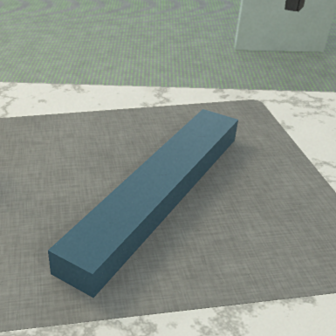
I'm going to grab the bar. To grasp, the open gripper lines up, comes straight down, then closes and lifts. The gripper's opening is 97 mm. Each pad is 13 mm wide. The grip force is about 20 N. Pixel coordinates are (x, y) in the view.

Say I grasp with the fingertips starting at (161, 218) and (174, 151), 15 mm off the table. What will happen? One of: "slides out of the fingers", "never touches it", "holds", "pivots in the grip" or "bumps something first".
bumps something first
